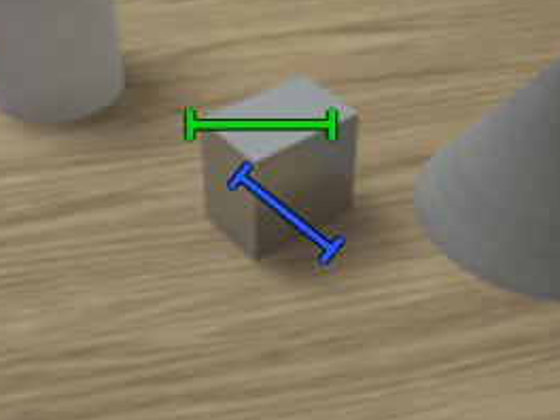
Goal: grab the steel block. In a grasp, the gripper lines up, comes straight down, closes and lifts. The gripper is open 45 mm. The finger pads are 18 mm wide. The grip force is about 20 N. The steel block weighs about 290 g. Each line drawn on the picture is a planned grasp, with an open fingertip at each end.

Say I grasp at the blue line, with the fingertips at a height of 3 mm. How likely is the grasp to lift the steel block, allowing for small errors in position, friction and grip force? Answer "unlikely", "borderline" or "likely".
likely
